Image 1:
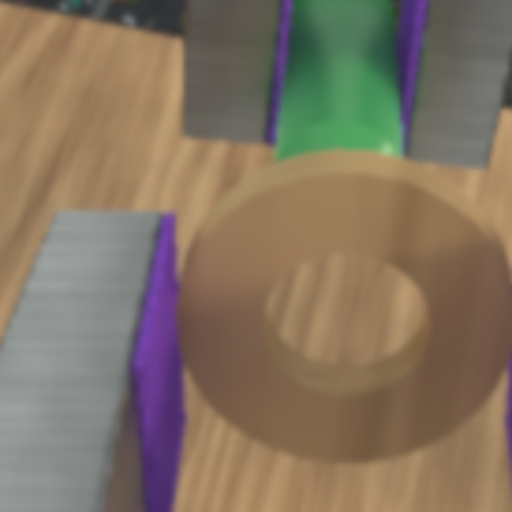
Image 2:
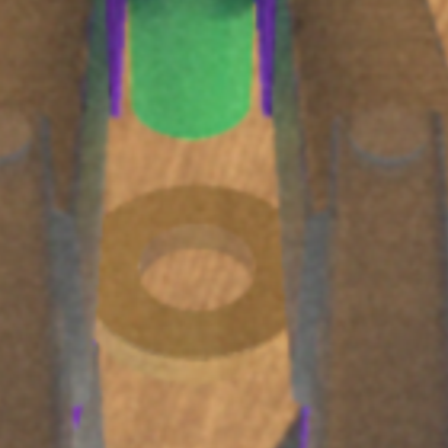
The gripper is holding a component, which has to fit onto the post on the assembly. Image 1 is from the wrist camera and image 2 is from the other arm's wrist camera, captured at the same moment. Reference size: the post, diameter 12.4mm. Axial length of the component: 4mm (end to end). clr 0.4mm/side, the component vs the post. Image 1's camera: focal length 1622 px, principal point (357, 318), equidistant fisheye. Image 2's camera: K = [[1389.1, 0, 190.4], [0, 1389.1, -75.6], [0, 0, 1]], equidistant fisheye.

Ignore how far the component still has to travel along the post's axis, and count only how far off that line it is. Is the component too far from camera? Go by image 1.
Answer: No

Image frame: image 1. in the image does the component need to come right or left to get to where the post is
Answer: left
